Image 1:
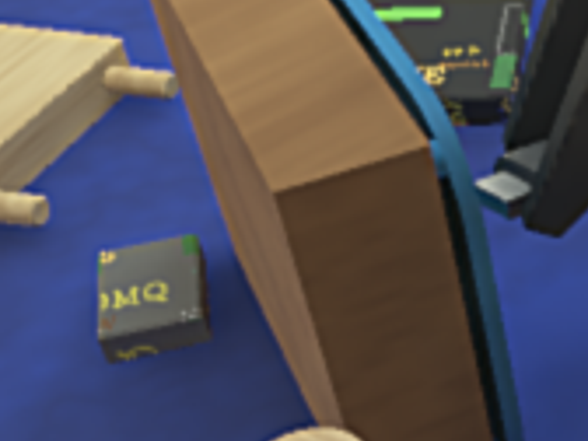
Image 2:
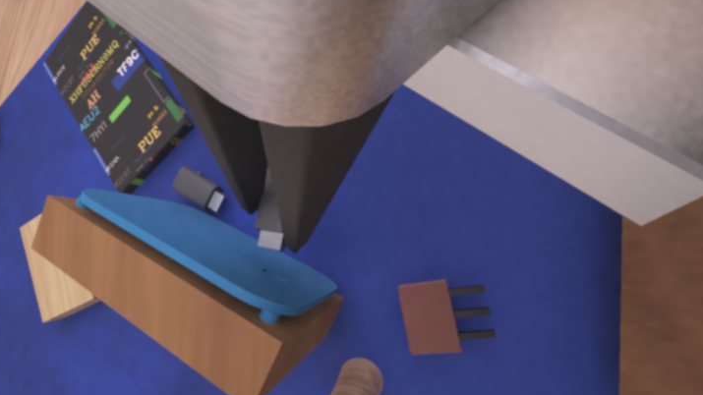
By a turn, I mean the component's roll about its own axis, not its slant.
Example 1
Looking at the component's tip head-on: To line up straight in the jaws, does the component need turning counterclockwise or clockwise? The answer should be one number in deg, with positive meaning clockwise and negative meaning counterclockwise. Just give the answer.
11
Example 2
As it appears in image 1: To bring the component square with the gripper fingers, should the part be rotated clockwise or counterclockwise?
clockwise
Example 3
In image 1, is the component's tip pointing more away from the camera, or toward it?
toward
